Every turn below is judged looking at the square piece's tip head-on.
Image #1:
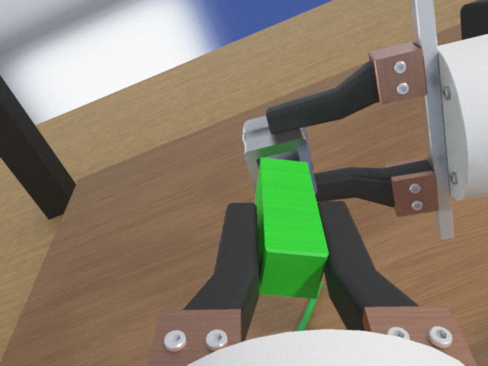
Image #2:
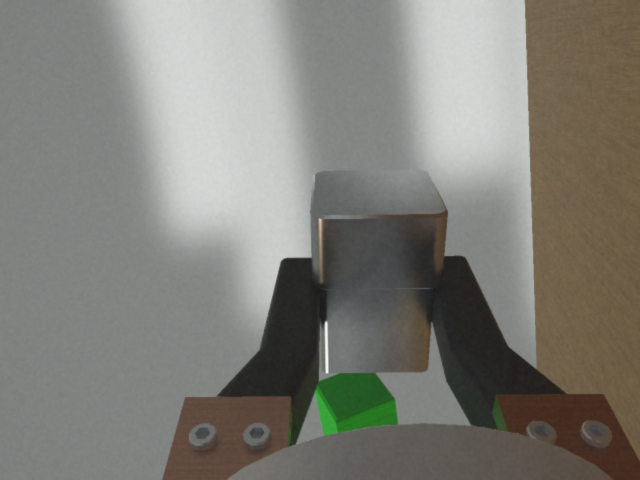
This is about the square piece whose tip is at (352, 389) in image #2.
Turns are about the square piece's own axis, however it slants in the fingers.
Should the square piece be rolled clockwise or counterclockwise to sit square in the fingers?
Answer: Clockwise
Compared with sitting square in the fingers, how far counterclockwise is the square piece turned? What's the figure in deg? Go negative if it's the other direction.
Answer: 8
